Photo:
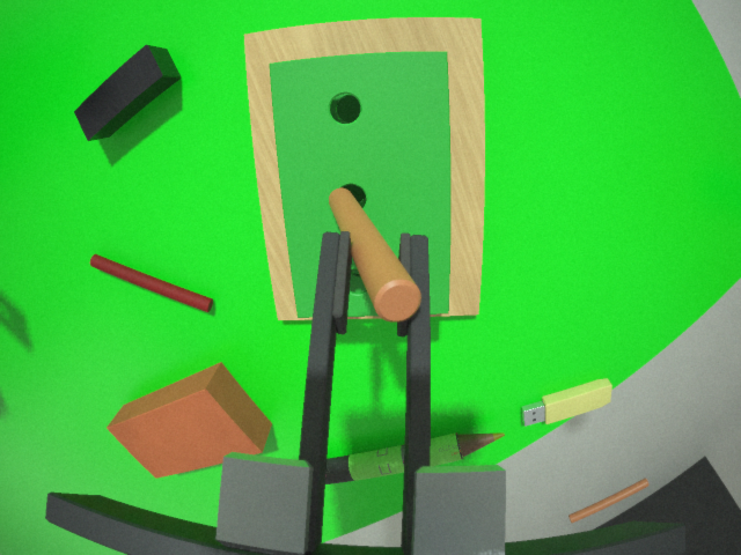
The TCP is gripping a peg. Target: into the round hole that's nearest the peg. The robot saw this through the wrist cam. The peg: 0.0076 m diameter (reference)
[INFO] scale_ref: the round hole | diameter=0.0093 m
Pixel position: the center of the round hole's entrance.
(351, 199)

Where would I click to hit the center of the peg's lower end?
(340, 199)

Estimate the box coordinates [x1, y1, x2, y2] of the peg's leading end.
[330, 189, 350, 209]

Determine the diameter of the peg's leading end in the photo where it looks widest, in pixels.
21

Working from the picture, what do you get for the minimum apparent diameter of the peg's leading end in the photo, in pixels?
20

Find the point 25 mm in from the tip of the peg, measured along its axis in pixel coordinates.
(354, 223)

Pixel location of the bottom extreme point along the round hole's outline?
(351, 213)

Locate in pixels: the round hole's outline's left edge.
(336, 199)

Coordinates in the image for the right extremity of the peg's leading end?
(350, 198)

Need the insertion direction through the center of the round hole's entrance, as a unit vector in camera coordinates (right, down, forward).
[0.05, -0.39, 0.92]

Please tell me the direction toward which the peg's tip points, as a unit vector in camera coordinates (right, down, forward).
[-0.20, -0.41, 0.89]

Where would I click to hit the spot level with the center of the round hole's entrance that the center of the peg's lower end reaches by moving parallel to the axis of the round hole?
(340, 198)

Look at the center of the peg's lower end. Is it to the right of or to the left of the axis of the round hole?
left

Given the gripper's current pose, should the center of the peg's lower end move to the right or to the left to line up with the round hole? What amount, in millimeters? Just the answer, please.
3.2 mm right

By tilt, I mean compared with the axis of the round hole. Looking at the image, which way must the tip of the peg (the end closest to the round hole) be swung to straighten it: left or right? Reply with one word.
right

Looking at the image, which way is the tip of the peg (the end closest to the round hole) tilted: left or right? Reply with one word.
left

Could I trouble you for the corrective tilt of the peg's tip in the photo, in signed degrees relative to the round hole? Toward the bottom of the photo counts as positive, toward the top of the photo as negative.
+2°

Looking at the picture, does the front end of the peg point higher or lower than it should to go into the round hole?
higher
